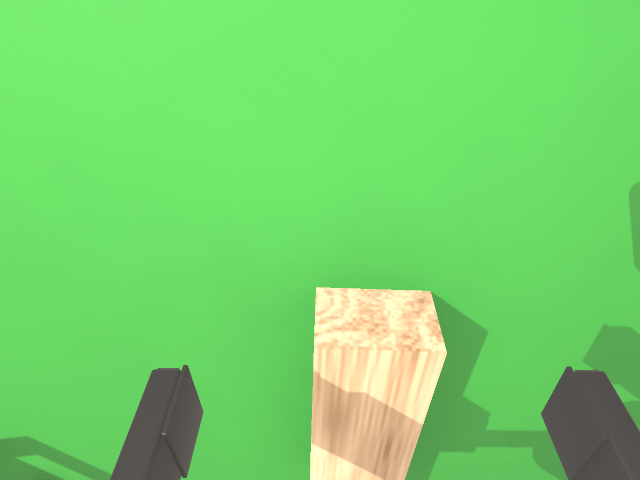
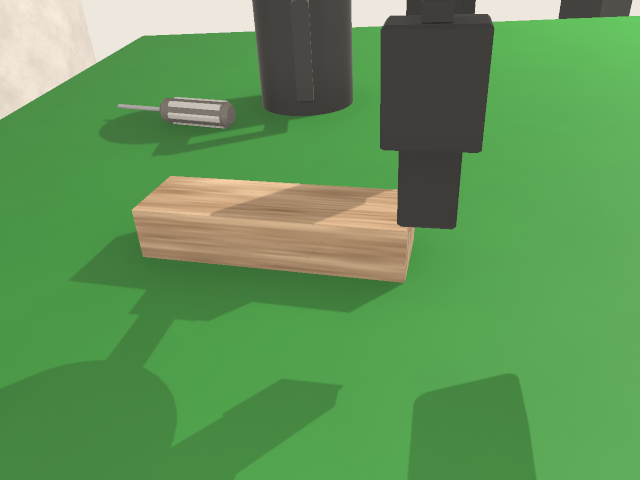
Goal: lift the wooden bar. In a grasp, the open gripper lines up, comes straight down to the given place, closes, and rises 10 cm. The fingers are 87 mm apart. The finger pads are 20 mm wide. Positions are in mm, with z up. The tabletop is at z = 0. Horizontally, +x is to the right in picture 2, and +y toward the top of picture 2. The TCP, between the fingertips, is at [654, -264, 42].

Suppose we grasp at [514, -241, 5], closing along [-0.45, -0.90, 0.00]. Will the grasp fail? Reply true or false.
true
